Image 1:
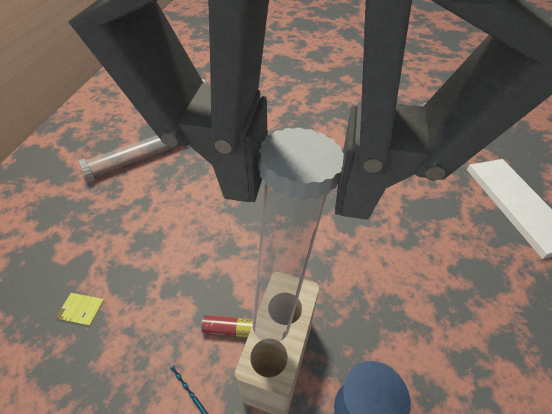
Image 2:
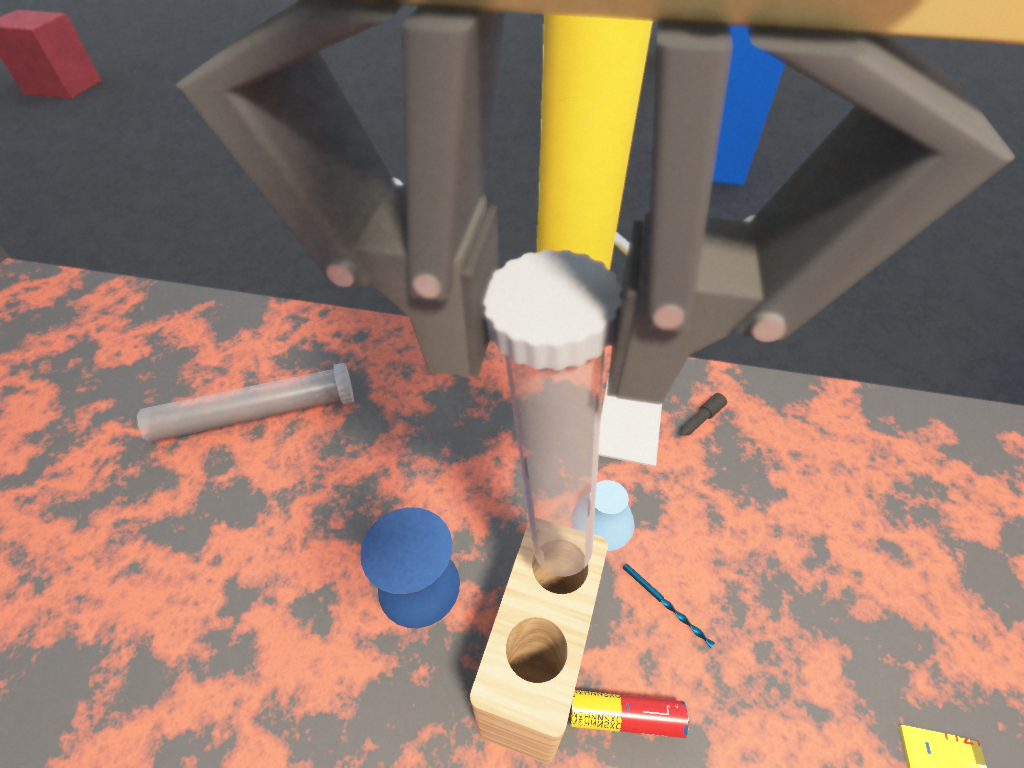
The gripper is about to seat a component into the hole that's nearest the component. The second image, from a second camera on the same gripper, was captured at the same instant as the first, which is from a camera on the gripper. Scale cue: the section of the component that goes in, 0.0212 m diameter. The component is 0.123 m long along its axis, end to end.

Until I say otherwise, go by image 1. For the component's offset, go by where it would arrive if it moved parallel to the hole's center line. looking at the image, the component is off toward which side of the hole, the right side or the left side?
the right side
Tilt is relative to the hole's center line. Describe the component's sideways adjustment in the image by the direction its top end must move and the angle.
Left, 5°
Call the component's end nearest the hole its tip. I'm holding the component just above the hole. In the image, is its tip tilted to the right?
No
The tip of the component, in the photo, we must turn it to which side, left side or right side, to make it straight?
right
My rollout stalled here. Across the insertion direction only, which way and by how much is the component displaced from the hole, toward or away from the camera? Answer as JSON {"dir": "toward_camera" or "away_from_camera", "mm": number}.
{"dir": "away_from_camera", "mm": 7}
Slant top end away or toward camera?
toward
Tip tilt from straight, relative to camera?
2° toward the camera.
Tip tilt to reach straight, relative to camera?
2° away from the camera.
